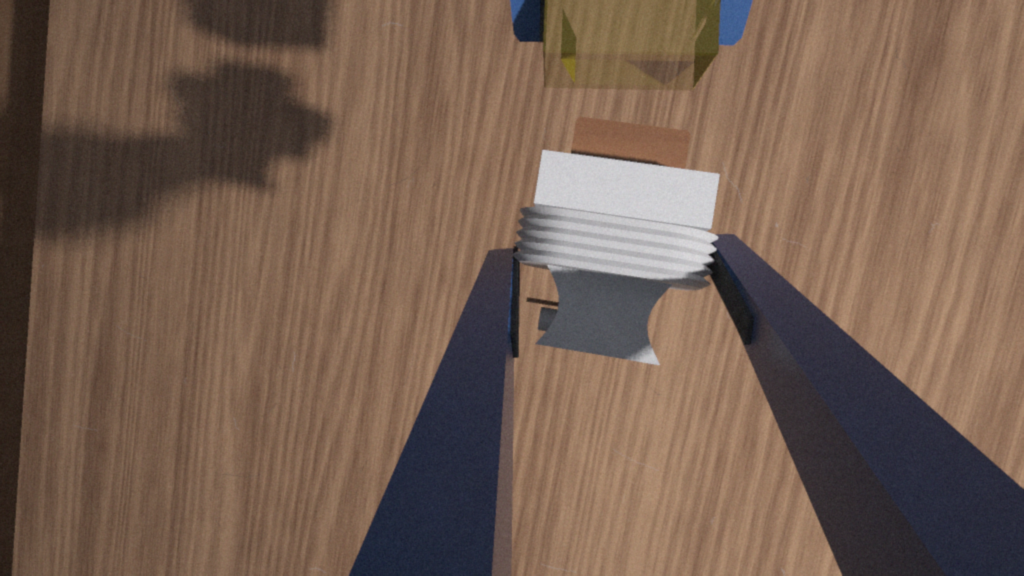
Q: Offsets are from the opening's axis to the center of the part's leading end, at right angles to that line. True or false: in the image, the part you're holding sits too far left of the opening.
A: False

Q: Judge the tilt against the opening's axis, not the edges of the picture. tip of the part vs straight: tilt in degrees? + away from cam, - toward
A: +2°

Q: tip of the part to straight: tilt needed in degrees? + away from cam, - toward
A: -2°

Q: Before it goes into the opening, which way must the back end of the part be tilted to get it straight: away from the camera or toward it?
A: The back end must be tilted 2° away from the camera.

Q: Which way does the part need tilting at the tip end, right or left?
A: Left

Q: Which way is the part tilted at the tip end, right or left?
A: Right

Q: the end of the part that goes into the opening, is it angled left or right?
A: right
